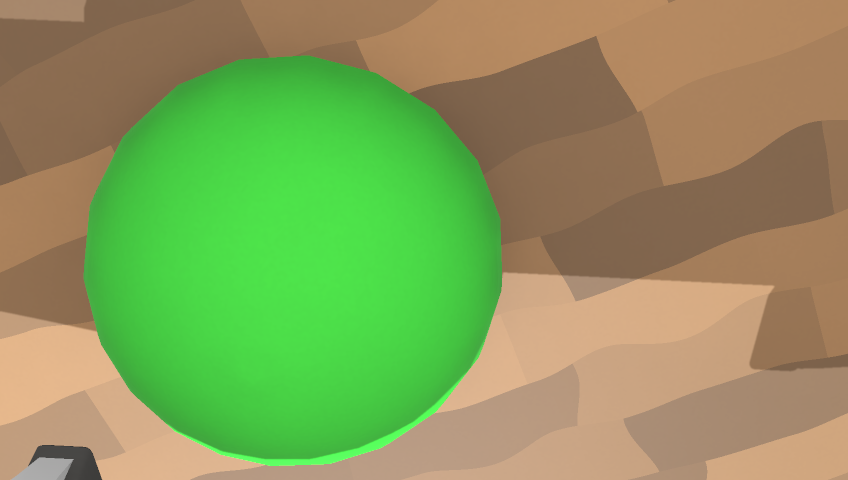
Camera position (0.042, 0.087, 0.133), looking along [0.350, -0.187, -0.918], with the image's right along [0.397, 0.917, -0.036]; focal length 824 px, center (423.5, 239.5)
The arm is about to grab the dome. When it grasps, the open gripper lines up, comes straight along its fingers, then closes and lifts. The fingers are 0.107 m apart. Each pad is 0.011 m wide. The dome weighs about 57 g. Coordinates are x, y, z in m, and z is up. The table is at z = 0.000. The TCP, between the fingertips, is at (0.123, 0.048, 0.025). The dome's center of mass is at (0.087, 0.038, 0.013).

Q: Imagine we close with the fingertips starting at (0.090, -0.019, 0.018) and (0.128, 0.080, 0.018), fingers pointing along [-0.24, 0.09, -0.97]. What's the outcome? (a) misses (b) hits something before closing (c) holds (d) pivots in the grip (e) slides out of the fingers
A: e

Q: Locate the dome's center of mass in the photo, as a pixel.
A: (286, 292)
